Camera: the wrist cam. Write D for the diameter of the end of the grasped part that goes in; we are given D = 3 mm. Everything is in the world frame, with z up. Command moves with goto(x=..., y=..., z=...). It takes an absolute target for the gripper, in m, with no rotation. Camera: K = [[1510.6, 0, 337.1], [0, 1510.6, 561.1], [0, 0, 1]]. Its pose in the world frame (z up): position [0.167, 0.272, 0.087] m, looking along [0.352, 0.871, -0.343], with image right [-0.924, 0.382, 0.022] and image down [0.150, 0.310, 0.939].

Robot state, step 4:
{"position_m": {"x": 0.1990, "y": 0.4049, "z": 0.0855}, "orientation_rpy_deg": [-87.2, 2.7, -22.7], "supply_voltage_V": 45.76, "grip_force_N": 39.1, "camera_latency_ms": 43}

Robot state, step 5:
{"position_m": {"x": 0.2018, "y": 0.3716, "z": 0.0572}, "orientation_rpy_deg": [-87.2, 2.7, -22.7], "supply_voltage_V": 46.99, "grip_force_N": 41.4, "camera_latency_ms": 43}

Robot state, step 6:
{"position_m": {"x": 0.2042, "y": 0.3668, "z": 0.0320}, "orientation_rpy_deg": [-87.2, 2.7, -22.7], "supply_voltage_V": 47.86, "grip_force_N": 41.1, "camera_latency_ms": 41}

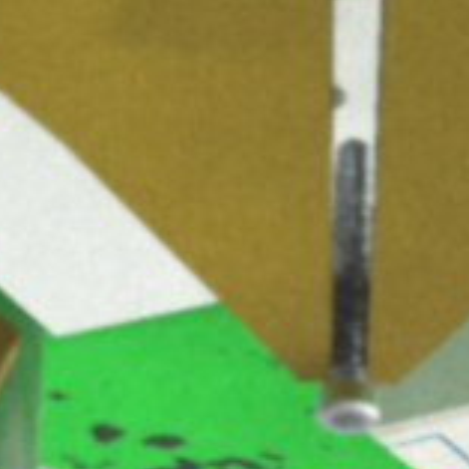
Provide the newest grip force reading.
41.1 N
